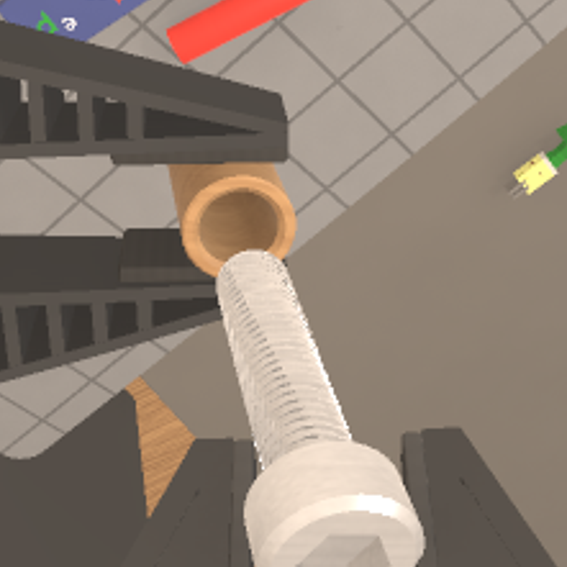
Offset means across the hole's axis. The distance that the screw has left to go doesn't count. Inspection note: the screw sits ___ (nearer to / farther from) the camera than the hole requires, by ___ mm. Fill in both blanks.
Farther from, 2.1 mm
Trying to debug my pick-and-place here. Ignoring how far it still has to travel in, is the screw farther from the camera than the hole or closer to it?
Farther
